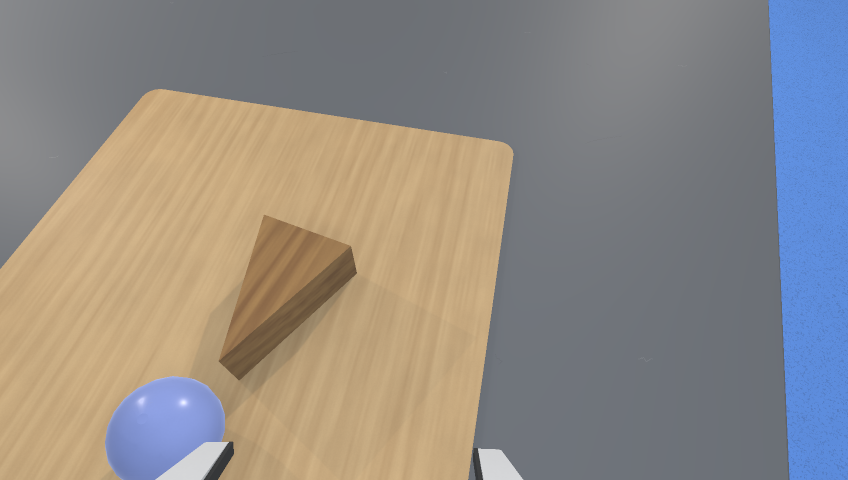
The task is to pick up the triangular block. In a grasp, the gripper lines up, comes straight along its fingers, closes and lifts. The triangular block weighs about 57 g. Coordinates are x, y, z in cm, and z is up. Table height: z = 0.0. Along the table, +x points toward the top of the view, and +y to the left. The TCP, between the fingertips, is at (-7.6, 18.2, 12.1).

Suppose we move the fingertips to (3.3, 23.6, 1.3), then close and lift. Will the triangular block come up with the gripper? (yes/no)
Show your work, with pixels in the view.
Open fingertips: (242, 290) and (358, 293)
Their height above the table: 1.3 cm
Way in: clear.
The fingers overlap it by 3.2 cm from their tips.
Width at the pads: 4.0 cm
Once gripped, the pads press on it about 20° from head-on.
Weight: about 57 g
Center of mass: (287, 282)
The pads can hold that.
Answer: yes

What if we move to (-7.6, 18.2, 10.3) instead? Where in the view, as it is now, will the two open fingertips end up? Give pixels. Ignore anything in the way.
(251, 457) and (467, 462)

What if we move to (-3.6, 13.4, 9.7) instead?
(399, 350) and (582, 354)

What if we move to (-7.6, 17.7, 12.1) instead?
(248, 447) and (487, 453)

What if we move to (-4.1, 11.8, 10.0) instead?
(441, 360) and (630, 365)
